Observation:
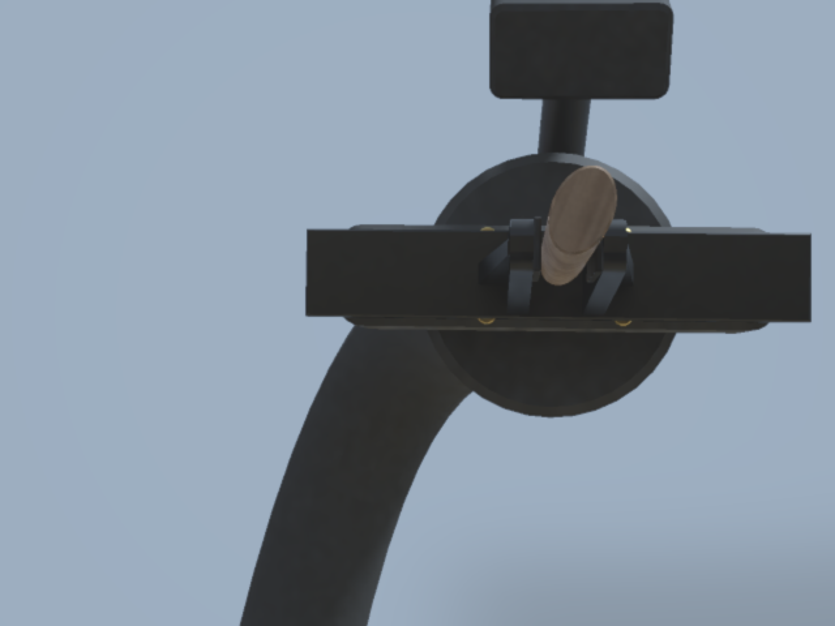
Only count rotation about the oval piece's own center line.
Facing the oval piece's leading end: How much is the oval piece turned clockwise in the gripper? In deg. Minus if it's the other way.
22.2
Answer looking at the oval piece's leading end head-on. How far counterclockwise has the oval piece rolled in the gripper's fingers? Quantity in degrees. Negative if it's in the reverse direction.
-22.2
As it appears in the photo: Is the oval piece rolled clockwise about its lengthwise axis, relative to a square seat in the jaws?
Yes
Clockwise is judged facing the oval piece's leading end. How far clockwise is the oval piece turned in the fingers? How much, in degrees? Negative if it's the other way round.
22.2
